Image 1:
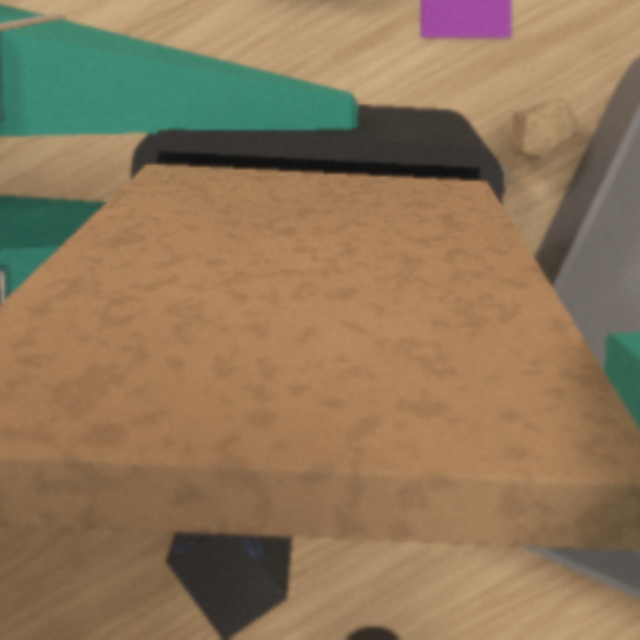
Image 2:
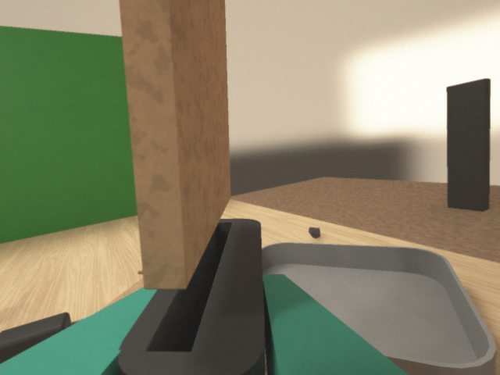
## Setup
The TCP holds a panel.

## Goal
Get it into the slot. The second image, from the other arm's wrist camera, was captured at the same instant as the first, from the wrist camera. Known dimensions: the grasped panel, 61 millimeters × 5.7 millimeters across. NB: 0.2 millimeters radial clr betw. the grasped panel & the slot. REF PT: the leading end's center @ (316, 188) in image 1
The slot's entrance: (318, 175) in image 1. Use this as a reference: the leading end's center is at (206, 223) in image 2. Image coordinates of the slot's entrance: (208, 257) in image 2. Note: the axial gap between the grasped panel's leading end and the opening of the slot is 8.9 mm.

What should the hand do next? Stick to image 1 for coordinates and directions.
It's lined up and straight, so push it straight in.

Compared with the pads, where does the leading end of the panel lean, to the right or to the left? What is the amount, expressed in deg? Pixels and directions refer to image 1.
0°

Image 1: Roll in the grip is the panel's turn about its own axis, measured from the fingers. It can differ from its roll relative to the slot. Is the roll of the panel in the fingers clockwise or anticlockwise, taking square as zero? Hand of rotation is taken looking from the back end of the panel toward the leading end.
Clockwise

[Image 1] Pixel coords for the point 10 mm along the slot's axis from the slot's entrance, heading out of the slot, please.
(316, 190)

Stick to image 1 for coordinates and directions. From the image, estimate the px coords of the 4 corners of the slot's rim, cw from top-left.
(157, 151), (479, 168), (477, 199), (156, 183)

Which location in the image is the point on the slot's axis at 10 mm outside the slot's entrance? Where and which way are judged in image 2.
(206, 218)

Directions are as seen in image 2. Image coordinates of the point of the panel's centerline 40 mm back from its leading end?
(199, 46)

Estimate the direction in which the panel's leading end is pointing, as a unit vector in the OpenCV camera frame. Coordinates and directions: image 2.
[0.02, 0.99, 0.16]

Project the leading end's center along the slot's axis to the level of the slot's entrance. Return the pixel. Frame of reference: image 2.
(208, 257)

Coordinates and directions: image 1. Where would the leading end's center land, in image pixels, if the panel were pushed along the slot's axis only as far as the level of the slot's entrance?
(318, 175)

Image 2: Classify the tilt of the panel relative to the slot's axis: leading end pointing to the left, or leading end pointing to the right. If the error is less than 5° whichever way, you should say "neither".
neither
